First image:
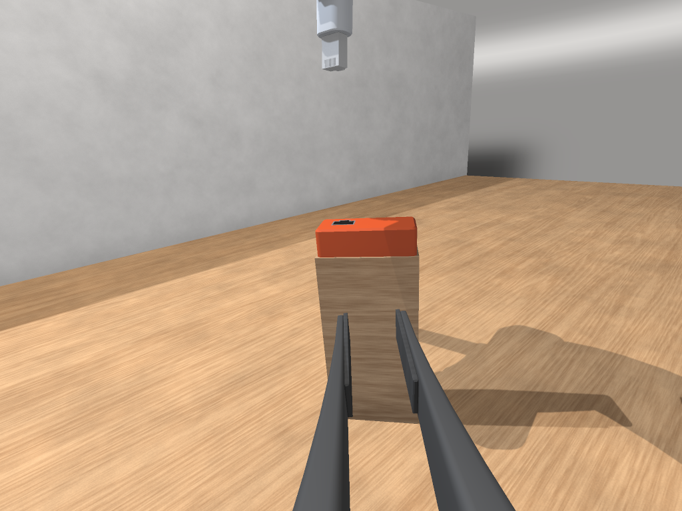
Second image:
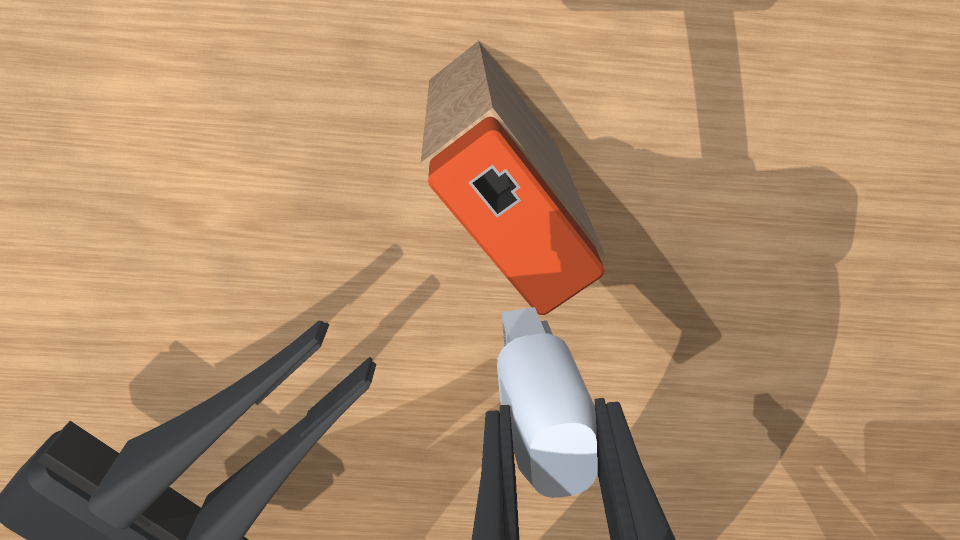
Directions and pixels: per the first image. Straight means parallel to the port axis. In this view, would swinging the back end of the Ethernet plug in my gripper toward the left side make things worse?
No
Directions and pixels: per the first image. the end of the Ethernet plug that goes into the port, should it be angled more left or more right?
right
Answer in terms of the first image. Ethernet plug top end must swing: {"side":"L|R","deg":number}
{"side":"L","deg":4}
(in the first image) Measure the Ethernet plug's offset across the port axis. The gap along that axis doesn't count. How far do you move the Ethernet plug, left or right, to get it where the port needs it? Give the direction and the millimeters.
1 mm left
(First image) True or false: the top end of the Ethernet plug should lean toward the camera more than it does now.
True
